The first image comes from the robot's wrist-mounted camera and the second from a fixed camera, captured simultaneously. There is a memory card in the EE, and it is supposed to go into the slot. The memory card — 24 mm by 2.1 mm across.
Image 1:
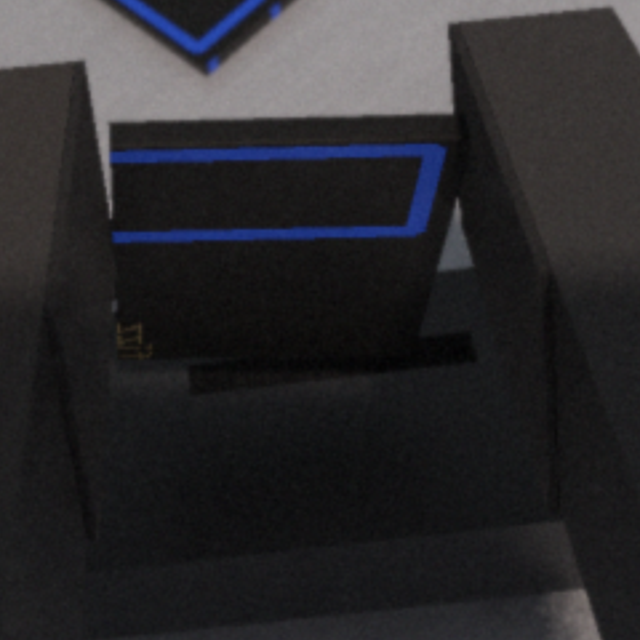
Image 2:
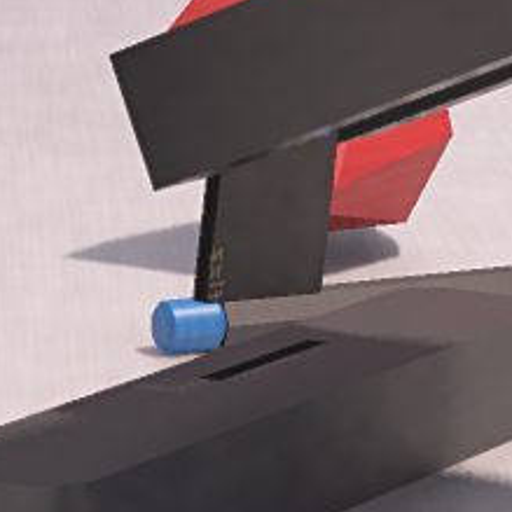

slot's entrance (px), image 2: [264, 359]
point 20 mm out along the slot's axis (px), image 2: [265, 196]
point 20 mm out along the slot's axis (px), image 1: [319, 239]
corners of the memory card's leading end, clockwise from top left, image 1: [117, 337], [408, 331], [412, 355], [117, 361]
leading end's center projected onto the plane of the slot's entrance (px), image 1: [271, 397]
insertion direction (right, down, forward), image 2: [0.00, 0.99, 0.14]
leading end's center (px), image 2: [257, 297]
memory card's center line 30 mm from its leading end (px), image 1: [287, 145]
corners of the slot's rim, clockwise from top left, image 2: [198, 377], [308, 339], [328, 342], [219, 380]

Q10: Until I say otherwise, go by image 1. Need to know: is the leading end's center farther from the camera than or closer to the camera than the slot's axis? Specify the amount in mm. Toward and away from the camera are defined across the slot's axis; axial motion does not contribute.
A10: closer, 3 mm
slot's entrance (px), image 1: [330, 363]
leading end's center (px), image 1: [263, 346]

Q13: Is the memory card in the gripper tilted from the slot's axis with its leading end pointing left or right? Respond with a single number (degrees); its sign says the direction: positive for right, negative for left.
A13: -7

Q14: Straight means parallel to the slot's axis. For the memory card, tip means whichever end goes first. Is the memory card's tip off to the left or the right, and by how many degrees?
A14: The left, 7°
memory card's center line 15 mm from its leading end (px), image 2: [271, 173]
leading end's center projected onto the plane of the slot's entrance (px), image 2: [257, 370]

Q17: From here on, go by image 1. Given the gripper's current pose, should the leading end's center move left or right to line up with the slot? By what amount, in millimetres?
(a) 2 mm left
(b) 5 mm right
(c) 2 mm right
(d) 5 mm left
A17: b

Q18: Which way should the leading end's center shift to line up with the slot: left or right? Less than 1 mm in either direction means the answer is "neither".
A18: right

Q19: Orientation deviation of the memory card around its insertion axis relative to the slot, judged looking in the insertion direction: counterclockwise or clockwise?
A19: clockwise

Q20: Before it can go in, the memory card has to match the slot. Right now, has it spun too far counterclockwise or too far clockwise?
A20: clockwise

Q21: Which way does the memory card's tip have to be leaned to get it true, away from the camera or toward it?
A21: Toward

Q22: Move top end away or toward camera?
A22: away
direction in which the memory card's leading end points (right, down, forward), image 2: [-0.11, 0.99, 0.06]
